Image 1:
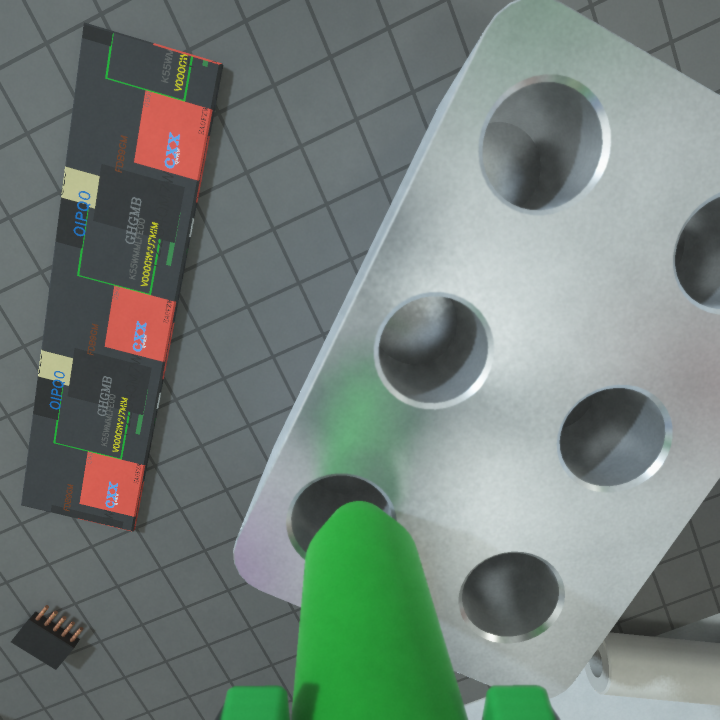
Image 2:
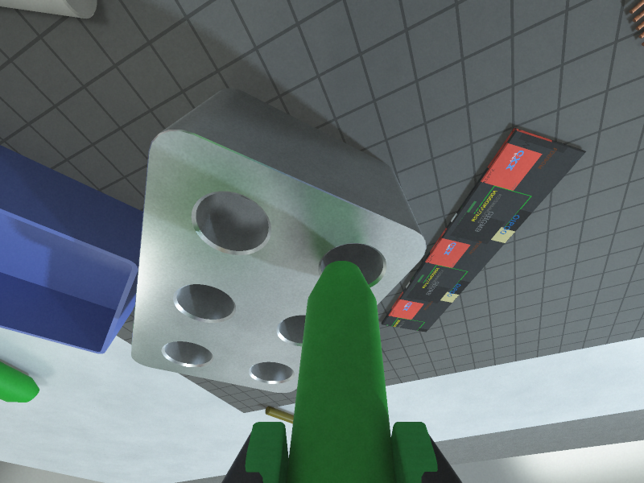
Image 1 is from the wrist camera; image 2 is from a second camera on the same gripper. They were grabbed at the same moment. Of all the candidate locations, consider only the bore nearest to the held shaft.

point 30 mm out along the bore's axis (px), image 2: (360, 345)
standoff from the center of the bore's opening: 0.0021 m
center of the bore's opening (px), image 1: (341, 524)
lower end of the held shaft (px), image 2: (342, 273)
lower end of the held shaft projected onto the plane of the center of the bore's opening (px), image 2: (341, 269)
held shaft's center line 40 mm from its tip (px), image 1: (373, 673)
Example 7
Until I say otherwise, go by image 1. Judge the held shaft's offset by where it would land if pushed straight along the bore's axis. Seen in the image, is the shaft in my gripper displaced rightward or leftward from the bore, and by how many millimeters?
Rightward, 3.8 mm
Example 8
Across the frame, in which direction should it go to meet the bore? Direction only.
left
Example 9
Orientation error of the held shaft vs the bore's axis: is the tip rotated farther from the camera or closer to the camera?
farther
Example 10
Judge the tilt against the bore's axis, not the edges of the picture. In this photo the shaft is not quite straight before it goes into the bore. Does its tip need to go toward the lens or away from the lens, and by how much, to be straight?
Toward the lens, 3°
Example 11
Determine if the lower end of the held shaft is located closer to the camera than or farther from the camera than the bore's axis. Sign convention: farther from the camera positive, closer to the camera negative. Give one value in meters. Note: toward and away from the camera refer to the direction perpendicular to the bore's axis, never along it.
-0.0002
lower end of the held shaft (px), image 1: (358, 529)
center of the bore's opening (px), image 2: (352, 269)
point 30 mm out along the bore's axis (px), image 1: (335, 623)
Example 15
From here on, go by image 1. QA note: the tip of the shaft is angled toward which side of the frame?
Left
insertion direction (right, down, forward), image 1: [0.00, -0.23, 0.97]
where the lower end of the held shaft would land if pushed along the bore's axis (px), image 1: (358, 523)
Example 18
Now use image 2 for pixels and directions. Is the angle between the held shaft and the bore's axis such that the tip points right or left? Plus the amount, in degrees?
right, 3 degrees
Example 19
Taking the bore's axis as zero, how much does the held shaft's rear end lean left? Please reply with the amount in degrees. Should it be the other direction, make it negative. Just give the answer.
3
